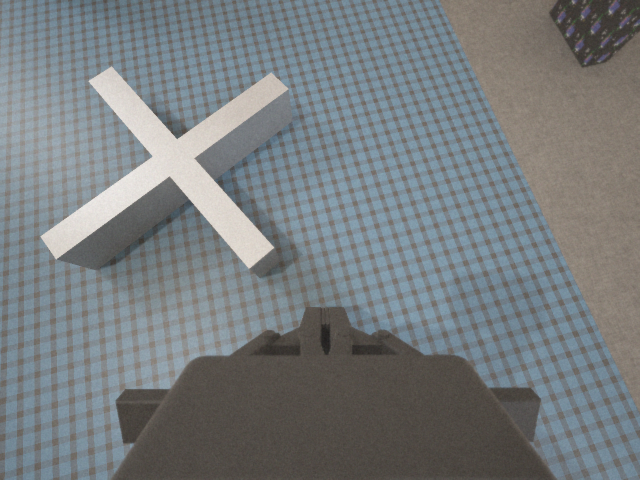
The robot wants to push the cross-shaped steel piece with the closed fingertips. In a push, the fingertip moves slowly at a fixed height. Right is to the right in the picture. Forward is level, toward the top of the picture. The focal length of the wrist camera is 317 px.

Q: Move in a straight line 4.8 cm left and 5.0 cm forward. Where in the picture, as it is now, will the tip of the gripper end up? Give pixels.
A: [232, 223]

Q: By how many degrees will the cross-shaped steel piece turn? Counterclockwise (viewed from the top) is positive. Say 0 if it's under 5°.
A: 0

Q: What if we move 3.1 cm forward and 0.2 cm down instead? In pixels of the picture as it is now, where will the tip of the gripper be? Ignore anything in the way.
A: [324, 259]

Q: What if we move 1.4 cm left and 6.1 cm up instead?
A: [281, 315]

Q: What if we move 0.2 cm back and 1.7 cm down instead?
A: [324, 327]

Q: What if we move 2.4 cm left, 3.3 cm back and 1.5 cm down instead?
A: [276, 390]
